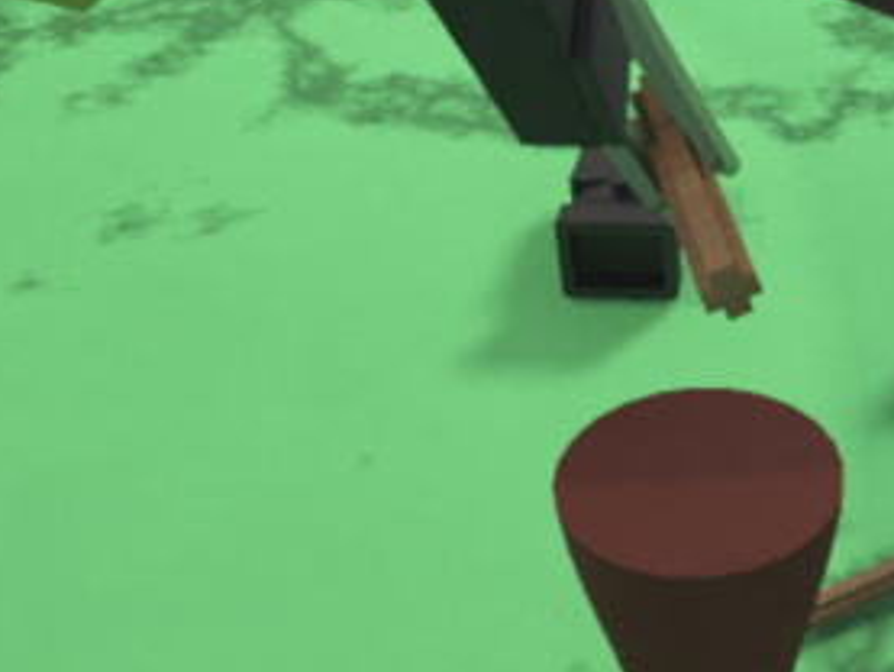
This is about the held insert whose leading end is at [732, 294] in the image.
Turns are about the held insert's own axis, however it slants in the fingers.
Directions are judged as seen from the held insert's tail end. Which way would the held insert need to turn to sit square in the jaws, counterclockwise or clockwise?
Clockwise

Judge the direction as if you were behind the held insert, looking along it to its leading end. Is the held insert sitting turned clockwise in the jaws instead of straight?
No
